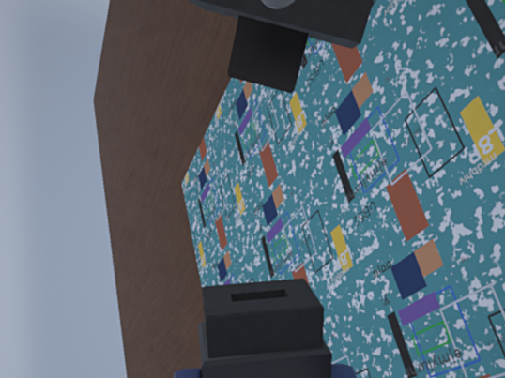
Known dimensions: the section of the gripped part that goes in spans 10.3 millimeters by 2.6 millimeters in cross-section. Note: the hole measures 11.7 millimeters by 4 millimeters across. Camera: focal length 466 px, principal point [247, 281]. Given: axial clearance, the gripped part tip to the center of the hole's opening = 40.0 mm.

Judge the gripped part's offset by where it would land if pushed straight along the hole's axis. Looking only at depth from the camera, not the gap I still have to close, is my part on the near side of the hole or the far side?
It's on the near side.

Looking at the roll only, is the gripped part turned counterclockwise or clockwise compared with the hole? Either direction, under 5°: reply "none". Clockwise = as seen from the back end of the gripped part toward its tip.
Clockwise

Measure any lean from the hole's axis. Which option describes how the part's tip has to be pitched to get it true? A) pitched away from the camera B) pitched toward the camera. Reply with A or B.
B

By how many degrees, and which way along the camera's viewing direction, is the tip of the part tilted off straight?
3° away from the camera

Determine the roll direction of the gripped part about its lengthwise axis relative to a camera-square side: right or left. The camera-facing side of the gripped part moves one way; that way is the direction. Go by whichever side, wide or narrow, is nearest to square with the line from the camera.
Left

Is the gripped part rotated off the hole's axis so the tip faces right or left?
Left

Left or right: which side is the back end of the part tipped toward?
Right
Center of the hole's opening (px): [259, 295]
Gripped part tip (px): [260, 84]
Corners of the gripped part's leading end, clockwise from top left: [228, 76], [231, 76], [292, 92], [291, 93]
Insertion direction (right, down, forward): [0.03, 0.92, 0.38]
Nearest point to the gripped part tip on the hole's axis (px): [253, 85]
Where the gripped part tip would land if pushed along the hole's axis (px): [266, 321]
